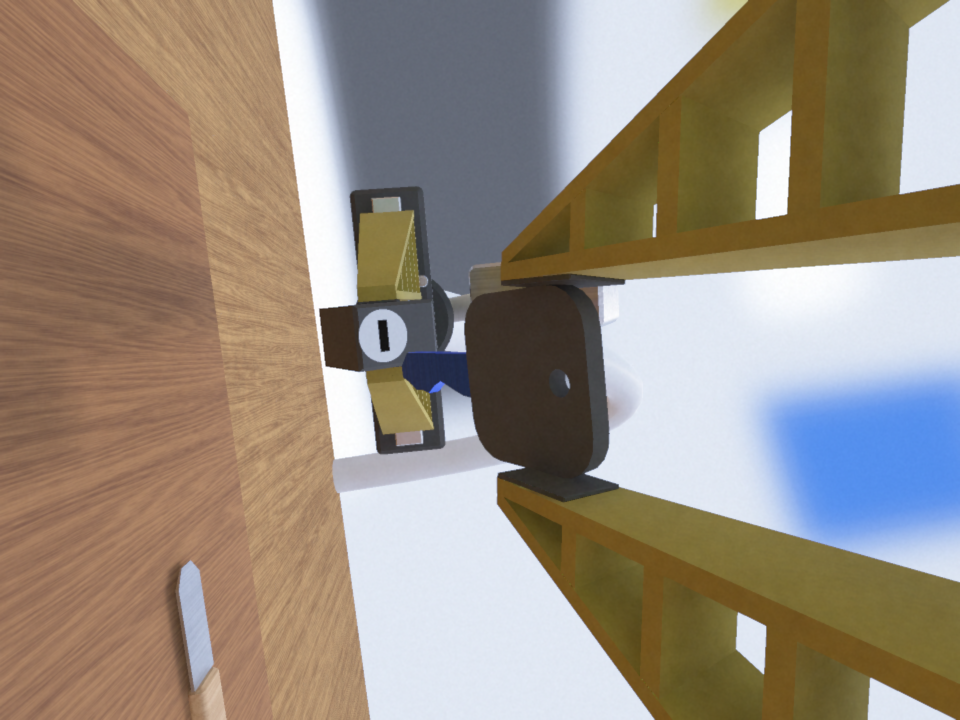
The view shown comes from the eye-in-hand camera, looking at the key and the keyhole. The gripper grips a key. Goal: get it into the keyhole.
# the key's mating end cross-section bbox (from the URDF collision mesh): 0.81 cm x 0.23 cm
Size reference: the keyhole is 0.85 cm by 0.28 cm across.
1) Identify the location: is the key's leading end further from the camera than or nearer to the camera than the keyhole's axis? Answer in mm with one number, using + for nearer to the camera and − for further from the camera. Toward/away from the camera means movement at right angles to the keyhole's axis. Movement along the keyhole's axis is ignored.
+8

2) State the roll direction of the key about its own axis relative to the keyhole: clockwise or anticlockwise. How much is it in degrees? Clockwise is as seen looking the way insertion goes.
0°

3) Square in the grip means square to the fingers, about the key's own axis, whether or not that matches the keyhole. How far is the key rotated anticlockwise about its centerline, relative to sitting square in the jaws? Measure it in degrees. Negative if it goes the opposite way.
+7

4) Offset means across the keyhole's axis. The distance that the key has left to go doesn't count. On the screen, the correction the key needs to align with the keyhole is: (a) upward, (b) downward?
(a) upward

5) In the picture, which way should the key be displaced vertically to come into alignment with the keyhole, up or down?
Up
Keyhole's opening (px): x=383, y=335
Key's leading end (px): x=407, y=370
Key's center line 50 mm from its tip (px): x=580, y=382
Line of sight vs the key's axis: 28°
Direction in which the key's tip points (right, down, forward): [-0.59, -0.02, 0.81]
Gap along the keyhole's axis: 29 mm
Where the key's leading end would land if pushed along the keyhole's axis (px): x=353, y=363
